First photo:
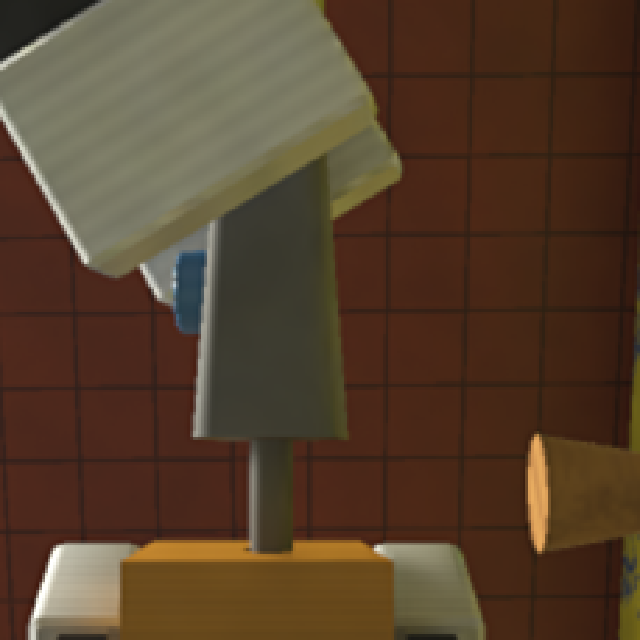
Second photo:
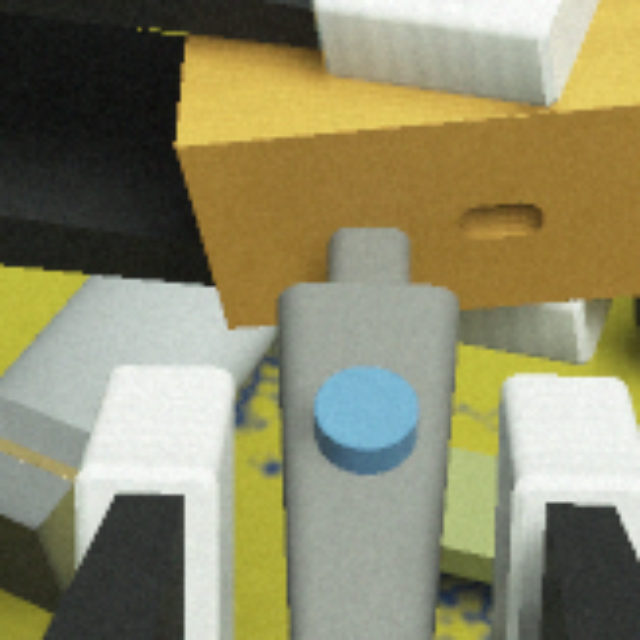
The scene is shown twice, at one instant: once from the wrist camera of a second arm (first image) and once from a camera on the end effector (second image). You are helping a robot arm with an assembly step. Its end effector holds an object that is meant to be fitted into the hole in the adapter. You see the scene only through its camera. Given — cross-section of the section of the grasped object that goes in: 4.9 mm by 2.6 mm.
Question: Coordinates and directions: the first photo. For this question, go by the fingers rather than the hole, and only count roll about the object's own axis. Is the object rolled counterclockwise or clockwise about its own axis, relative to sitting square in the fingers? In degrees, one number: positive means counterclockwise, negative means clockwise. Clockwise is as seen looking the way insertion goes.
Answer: 0.0
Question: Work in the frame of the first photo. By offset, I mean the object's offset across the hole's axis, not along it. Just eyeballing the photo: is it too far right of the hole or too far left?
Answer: It's too far right.
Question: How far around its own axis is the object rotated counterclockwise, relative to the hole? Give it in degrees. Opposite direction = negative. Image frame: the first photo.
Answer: -9.1
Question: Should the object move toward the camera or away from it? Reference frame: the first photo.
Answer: away
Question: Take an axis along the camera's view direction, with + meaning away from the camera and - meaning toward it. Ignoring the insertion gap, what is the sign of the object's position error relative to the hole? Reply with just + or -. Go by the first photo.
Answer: -
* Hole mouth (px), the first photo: (263, 549)
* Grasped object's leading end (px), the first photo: (272, 551)
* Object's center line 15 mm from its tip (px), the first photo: (272, 328)
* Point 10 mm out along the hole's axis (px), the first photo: (263, 409)
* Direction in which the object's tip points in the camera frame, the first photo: [0.00, 1.00, -0.08]
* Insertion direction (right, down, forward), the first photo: [0.00, 1.00, -0.08]
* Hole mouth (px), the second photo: (501, 220)
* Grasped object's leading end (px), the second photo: (369, 240)
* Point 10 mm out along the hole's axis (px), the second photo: (505, 350)
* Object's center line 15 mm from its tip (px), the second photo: (365, 439)
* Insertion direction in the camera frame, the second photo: [0.02, -0.72, 0.70]
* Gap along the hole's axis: 0 mm
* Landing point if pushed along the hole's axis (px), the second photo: (369, 239)
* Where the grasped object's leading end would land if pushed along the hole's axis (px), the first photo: (272, 553)
